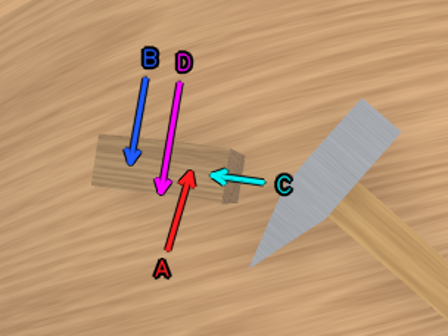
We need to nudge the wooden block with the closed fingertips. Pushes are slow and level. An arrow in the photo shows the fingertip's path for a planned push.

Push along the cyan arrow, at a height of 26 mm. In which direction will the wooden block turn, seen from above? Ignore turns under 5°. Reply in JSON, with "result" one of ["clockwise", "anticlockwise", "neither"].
{"result": "neither"}
